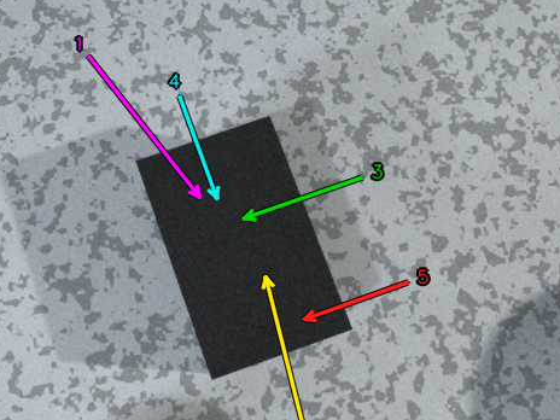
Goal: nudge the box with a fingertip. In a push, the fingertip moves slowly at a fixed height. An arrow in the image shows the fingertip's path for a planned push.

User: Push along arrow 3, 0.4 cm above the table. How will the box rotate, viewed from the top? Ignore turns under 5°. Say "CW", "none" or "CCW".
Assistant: CCW
